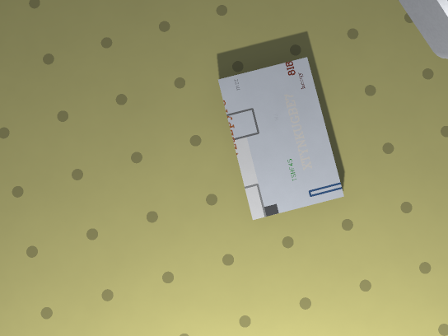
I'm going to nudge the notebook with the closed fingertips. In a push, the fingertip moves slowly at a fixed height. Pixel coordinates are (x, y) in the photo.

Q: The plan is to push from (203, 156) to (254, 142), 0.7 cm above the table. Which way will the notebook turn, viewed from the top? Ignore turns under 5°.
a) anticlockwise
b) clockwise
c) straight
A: c
